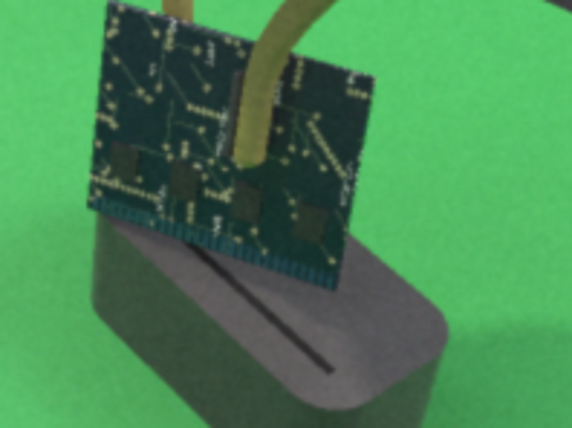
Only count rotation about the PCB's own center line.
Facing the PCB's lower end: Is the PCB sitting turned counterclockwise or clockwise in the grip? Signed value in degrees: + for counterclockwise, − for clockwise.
-23

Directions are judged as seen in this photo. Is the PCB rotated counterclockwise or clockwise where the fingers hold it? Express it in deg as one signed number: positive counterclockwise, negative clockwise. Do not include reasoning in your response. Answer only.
23

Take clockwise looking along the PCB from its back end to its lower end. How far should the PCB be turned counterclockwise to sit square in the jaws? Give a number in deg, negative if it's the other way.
-23

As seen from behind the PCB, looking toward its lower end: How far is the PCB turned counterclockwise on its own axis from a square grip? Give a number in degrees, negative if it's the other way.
23
